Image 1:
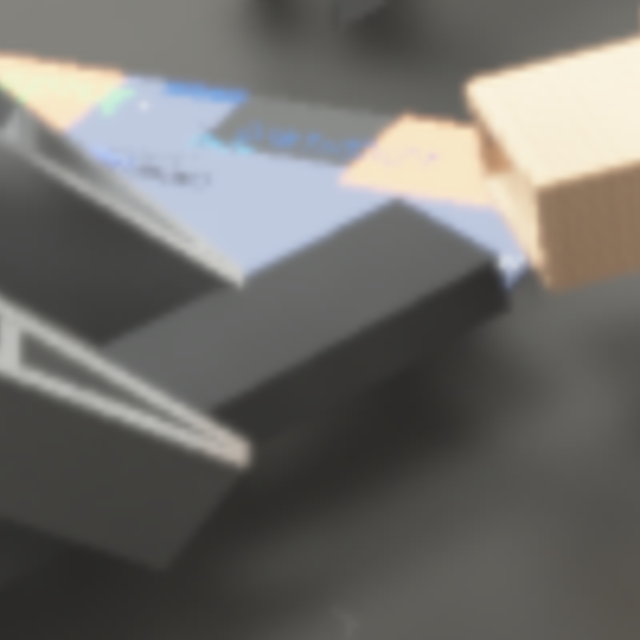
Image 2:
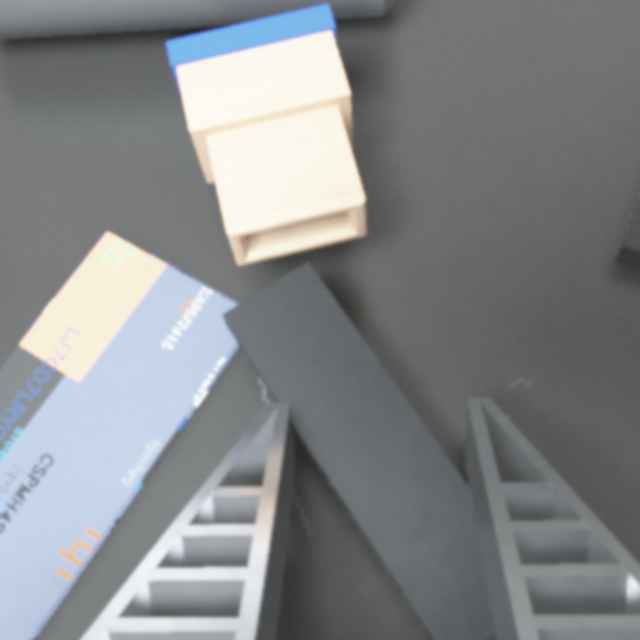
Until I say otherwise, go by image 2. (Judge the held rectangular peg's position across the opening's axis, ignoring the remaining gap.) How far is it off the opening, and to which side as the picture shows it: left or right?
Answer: 6.7 mm to the left
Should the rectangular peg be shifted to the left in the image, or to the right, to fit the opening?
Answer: It should be shifted to the right.
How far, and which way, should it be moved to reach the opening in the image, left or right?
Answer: 6.7 mm right
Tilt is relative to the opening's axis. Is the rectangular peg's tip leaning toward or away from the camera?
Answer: It's leaning toward the camera.
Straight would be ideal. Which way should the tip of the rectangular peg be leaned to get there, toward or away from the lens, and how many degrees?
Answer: Away from the lens, 3°
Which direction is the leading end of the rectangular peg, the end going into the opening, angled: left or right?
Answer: left
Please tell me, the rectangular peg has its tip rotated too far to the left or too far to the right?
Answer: Too far to the left.
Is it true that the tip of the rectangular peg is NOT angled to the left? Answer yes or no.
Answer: no
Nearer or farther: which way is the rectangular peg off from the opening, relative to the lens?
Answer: Farther
